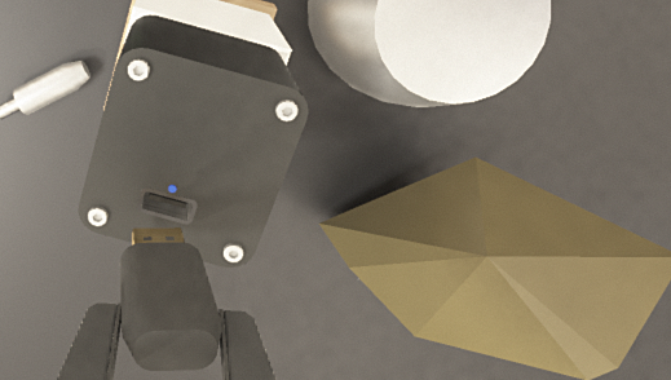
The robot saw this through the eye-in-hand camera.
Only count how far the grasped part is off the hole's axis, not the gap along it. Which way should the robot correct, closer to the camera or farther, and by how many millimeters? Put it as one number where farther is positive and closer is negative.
-4.6 mm
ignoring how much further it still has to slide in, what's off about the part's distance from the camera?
it's too far
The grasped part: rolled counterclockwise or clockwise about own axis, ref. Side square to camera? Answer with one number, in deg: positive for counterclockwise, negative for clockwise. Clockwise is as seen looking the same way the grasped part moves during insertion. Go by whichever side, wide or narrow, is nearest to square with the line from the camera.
-10
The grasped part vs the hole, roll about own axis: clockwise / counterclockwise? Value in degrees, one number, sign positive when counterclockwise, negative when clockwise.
14
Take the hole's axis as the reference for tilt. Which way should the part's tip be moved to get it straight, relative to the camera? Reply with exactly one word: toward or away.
toward
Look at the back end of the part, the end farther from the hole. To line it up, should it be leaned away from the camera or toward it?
Away
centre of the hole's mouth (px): (166, 206)
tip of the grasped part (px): (156, 236)
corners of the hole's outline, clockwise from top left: (145, 190), (193, 203), (187, 220), (140, 208)
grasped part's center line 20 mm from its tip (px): (164, 280)
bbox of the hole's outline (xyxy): [140, 190, 193, 220]
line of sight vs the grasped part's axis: 27 degrees
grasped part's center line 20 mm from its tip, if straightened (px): (152, 292)
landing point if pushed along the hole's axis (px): (158, 221)
